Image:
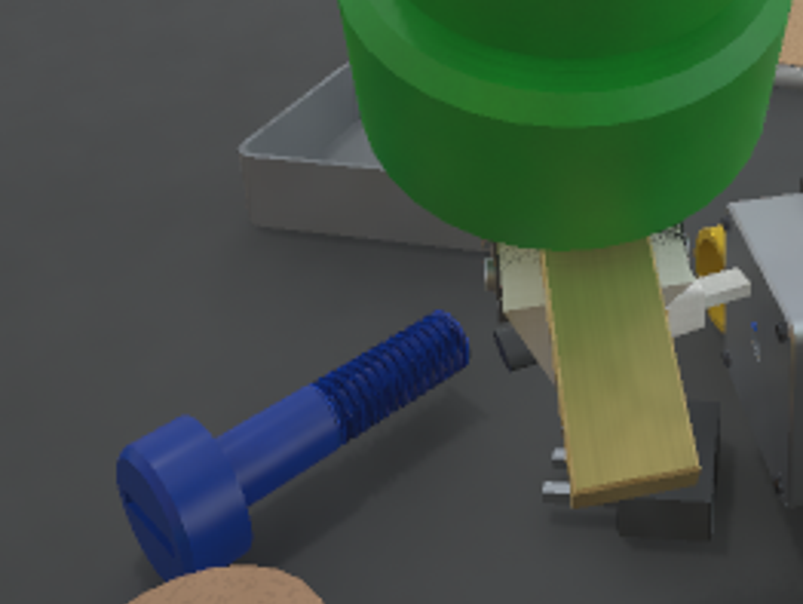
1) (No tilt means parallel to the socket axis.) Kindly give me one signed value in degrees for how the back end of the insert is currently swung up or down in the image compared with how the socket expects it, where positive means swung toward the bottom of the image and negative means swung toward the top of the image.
+6.7°

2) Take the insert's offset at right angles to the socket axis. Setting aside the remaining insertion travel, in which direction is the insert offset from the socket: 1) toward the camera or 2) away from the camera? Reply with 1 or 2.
1

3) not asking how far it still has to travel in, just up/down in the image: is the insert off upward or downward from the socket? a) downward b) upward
b

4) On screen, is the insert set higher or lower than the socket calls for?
higher

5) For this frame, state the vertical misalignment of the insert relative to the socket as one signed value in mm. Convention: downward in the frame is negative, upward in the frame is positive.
+15 mm

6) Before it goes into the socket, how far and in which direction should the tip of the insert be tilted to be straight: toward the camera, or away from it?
9.0° toward the camera

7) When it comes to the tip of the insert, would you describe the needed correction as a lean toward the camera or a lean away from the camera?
Toward
